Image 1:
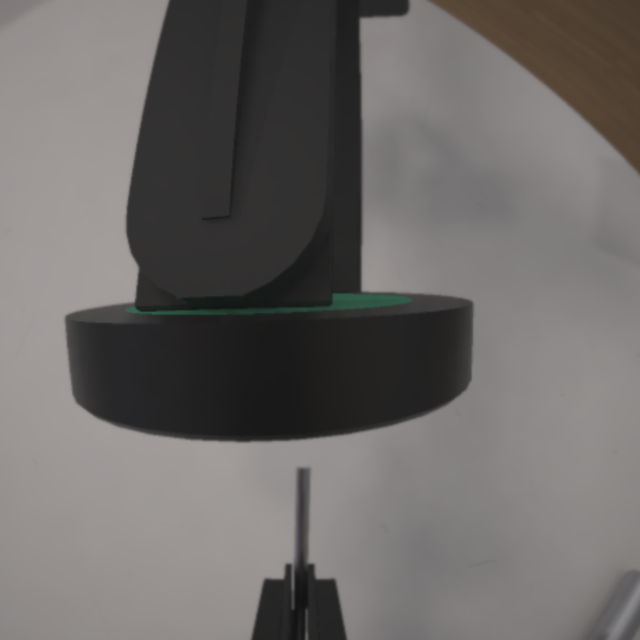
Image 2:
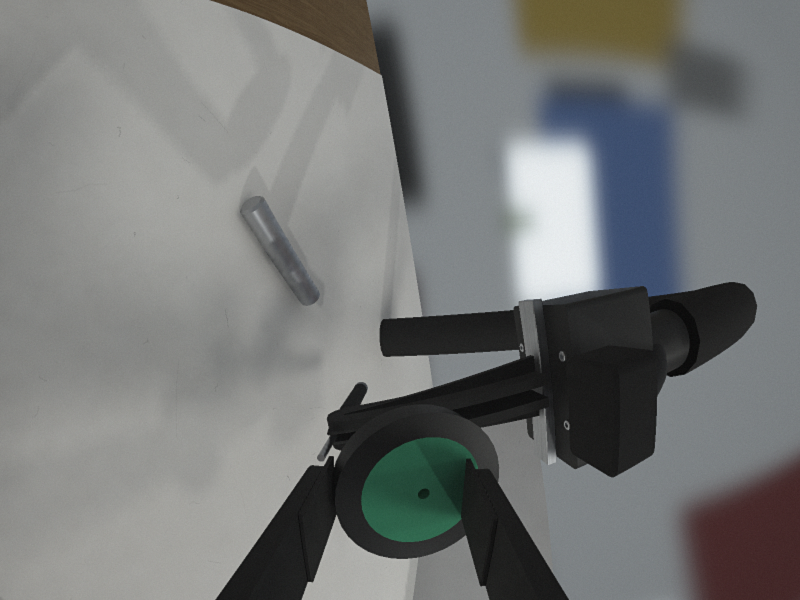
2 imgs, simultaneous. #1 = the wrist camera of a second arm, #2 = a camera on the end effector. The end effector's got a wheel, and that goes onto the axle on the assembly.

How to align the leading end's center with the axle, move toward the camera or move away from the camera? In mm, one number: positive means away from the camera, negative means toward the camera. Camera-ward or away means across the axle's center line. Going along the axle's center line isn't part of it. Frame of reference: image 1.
34
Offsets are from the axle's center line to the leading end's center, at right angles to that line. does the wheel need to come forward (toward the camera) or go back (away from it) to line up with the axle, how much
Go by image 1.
back, 34 mm
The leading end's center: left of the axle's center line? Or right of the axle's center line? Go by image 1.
Left
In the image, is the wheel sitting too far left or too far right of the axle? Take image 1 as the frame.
Left
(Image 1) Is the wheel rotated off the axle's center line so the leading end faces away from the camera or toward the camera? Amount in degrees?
Away, 17°
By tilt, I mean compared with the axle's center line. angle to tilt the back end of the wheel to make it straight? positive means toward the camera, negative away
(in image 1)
-17°
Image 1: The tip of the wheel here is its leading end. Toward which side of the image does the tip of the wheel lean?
Right
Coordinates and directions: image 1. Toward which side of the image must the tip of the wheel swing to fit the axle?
Left
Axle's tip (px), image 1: [303, 467]
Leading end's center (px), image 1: [271, 375]
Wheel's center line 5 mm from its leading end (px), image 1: [270, 338]
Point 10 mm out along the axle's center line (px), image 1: [304, 419]
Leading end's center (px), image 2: [412, 479]
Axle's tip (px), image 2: [320, 458]
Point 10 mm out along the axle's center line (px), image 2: [314, 469]
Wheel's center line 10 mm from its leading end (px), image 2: [423, 493]
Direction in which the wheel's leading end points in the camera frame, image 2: [-0.29, 0.04, 0.96]
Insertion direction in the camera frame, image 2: [0.01, 0.04, 1.00]
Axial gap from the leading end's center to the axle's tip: 16 mm
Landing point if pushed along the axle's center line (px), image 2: [411, 459]
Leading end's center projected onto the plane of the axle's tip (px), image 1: [268, 494]
